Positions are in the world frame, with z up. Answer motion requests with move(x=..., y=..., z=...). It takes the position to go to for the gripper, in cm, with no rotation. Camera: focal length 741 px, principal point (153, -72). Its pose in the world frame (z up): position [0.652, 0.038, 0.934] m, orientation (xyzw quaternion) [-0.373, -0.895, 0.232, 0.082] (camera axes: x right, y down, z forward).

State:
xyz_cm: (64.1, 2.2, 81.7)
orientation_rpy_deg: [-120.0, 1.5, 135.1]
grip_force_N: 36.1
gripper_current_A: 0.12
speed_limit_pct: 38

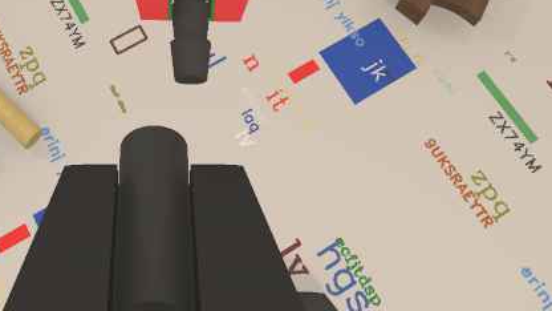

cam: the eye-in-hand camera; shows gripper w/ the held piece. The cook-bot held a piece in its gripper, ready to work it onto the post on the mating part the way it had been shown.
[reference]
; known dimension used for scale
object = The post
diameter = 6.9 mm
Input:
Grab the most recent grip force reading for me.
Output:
36.1 N
